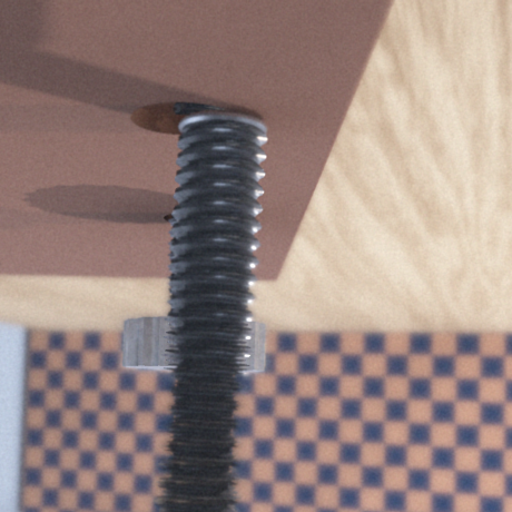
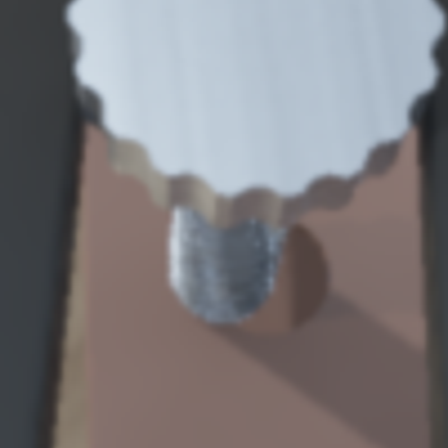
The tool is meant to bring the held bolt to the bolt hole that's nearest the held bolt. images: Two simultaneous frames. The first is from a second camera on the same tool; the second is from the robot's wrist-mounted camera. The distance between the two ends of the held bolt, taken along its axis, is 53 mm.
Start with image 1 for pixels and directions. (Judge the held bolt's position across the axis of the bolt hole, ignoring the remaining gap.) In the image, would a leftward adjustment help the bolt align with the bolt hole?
Yes
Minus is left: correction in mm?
-3.5 mm
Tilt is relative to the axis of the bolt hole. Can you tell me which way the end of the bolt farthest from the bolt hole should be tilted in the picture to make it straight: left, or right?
Right
